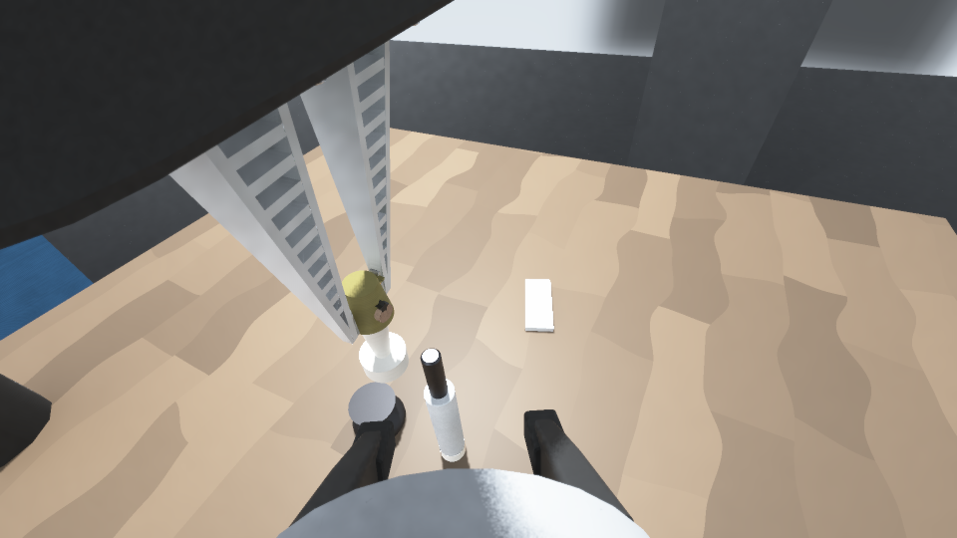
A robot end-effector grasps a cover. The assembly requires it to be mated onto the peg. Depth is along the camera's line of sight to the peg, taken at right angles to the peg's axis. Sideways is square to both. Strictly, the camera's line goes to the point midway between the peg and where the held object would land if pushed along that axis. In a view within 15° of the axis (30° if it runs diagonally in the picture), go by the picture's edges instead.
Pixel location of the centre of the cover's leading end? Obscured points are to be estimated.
(386,362)
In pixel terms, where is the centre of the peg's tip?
(430,355)
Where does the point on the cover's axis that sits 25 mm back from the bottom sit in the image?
(376,331)
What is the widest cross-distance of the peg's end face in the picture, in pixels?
17
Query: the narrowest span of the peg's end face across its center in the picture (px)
14
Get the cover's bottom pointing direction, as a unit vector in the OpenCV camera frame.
[0.00, 0.68, 0.73]
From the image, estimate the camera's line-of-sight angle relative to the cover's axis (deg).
31.7
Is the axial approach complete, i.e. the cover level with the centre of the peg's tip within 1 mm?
yes
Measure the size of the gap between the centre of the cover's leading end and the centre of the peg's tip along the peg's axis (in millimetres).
1
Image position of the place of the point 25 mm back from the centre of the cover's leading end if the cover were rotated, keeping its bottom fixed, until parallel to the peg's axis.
(373,328)
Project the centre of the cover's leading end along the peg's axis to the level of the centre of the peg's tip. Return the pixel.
(386,363)
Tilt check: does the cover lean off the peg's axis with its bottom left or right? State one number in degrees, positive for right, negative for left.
-1.6
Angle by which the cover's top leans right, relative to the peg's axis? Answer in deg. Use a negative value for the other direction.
1.6
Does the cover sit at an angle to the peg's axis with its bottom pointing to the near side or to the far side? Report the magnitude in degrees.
4.6° to the far side
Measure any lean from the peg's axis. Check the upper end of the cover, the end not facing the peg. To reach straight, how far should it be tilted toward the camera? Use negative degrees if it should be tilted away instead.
-4.6°
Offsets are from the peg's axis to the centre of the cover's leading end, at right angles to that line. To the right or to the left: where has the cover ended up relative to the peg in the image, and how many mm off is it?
To the left, 20 mm
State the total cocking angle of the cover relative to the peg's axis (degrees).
4.8
